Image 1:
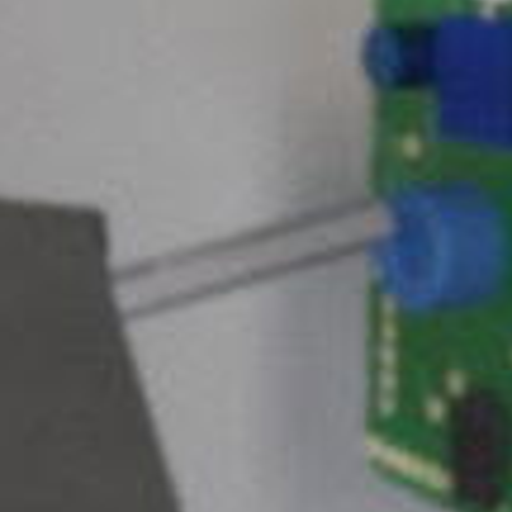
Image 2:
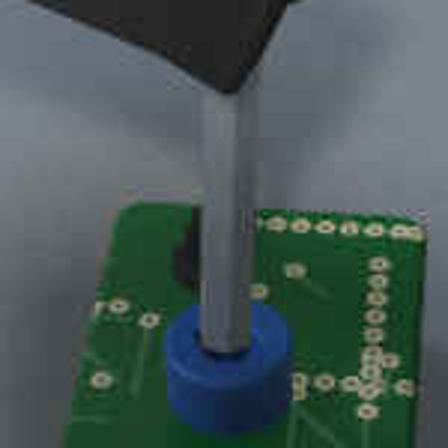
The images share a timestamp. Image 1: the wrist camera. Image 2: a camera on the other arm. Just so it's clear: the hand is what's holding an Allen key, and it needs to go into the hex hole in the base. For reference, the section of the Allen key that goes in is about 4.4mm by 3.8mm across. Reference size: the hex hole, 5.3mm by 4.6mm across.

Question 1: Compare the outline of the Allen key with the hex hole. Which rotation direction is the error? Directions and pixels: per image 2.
Clockwise
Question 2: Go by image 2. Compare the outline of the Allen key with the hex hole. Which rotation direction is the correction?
Counterclockwise
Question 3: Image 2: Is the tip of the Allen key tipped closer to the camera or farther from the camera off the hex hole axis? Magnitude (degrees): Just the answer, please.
11° closer
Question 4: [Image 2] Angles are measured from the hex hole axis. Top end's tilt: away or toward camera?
away
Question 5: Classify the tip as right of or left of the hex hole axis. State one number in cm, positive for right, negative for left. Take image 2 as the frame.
0.0
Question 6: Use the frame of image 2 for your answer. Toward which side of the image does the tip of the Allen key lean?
Left
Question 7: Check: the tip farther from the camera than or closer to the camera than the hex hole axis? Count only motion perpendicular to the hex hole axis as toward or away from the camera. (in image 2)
Closer
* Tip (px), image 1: [381, 218]
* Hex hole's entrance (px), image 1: [404, 249]
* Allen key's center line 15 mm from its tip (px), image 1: [224, 265]
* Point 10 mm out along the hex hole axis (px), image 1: [302, 256]
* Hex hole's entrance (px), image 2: [229, 338]
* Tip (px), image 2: [224, 341]
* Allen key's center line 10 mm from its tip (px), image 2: [227, 231]
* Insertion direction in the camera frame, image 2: [0.03, 0.64, 0.77]
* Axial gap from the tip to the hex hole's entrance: 0.2 cm
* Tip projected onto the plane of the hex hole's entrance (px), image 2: [225, 361]
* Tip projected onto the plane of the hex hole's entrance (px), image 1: [405, 216]
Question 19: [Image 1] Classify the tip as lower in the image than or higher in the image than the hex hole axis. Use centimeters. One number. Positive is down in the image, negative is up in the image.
-0.3
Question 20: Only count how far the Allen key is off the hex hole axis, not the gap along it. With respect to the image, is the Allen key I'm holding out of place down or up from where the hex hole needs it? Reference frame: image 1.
up
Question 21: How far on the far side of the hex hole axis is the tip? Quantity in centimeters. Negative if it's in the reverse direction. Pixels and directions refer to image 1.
-0.1
